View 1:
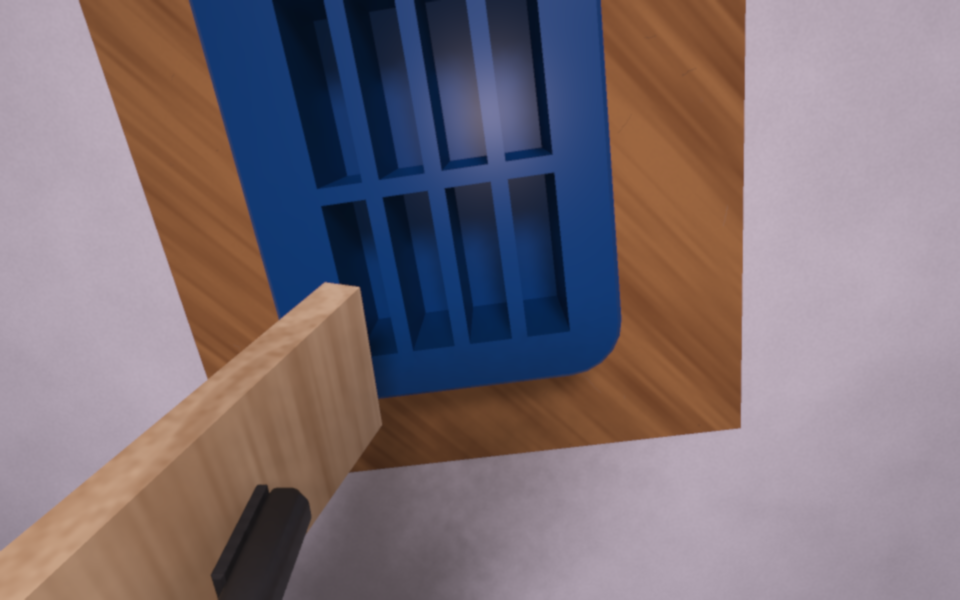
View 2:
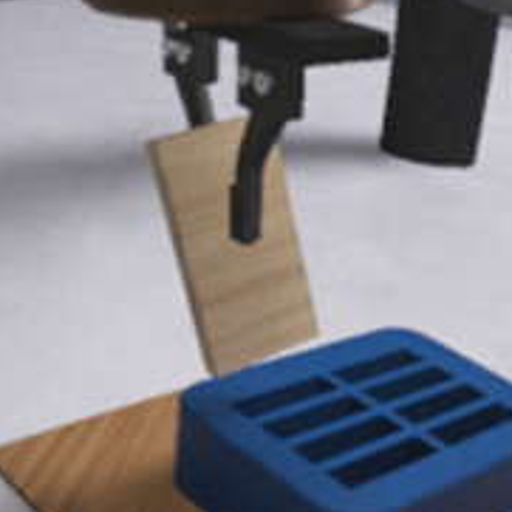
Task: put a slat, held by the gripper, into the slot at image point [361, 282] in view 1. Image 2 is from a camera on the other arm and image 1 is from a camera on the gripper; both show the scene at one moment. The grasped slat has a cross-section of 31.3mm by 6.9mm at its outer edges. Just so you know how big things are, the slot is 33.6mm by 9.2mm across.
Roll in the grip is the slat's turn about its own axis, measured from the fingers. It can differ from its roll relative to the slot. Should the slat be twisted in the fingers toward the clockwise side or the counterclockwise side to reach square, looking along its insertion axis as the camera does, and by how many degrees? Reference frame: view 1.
the clockwise side, 1.9 degrees
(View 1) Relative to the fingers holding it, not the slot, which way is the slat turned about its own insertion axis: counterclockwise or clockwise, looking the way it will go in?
Counterclockwise
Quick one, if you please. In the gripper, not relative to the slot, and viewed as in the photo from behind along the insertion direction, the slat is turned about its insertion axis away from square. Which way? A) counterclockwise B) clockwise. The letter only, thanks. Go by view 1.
A
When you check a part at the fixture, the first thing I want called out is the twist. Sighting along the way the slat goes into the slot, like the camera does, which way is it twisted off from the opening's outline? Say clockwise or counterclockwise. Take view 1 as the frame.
clockwise
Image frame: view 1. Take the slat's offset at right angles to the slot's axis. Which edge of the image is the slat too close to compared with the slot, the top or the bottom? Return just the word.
bottom
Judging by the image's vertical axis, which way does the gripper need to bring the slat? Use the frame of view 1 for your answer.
Up
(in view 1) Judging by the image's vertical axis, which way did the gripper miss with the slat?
Down
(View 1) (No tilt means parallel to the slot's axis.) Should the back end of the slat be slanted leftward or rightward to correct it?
It should be slanted rightward.
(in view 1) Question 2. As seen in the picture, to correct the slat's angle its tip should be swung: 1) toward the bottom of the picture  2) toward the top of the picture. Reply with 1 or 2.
1
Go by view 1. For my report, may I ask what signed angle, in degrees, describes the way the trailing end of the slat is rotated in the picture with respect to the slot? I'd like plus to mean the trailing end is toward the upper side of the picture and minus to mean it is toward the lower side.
-11.0°
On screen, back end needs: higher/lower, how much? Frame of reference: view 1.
Higher, 11.0°
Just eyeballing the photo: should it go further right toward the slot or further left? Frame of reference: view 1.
It should go further left.
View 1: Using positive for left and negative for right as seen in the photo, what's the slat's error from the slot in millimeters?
-1.7 mm
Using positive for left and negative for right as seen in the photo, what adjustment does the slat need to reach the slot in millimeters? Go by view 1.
+1.7 mm
